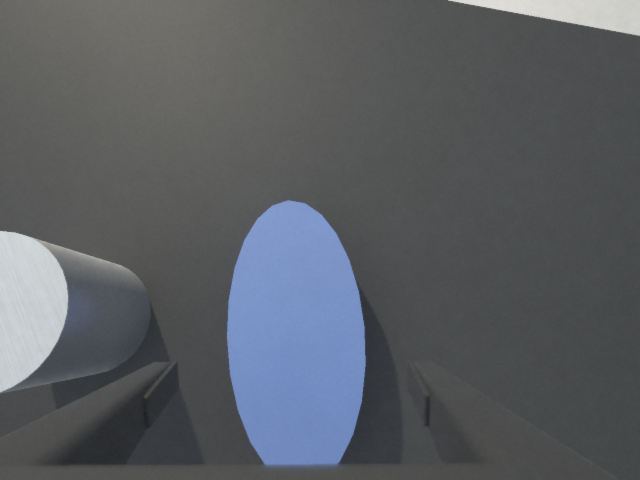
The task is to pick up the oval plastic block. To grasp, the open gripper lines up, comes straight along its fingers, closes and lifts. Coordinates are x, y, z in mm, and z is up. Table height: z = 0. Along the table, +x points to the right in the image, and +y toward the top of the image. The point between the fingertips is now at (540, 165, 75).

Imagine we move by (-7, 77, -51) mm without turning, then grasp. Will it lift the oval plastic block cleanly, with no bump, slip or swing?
No
